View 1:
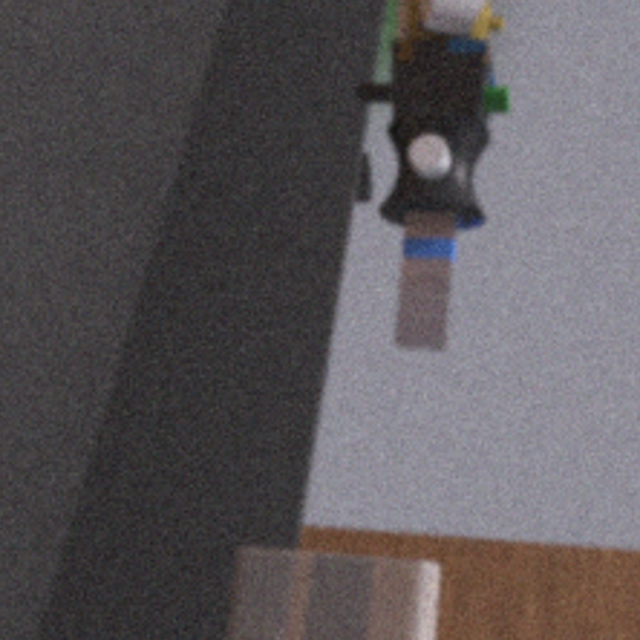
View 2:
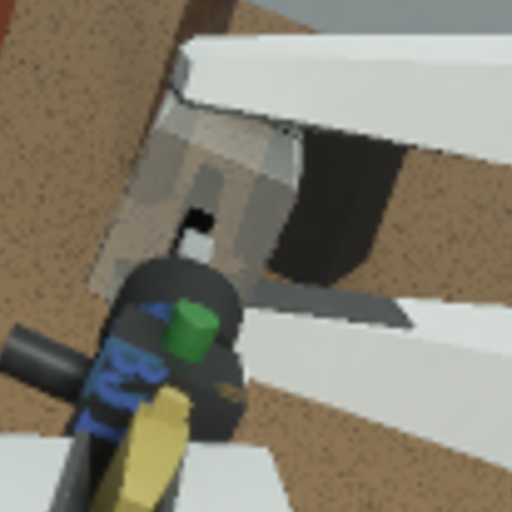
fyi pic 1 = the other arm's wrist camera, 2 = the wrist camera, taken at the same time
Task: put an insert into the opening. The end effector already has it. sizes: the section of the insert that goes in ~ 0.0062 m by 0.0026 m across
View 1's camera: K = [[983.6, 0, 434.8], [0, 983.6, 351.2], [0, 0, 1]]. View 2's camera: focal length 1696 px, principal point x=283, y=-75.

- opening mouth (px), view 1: x=344, y=555
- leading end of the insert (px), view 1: x=420, y=348
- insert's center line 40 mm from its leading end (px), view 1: x=446, y=51
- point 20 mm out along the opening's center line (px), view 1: x=360, y=387
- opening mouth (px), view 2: x=190, y=239
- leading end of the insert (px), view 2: x=187, y=262
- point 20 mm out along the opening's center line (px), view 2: x=173, y=308
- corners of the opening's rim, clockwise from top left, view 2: x=189, y=206, x=215, y=218, x=191, y=272, x=165, y=260
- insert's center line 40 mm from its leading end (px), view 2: x=137, y=459
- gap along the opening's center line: 25.4 mm
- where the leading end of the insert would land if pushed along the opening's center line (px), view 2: x=207, y=181
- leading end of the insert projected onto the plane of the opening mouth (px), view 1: x=402, y=560
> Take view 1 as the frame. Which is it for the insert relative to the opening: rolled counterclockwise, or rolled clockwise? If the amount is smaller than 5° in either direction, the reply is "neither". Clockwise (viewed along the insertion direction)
neither
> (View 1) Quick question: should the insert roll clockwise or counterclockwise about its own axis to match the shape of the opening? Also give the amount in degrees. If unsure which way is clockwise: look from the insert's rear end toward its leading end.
counterclockwise, 1°
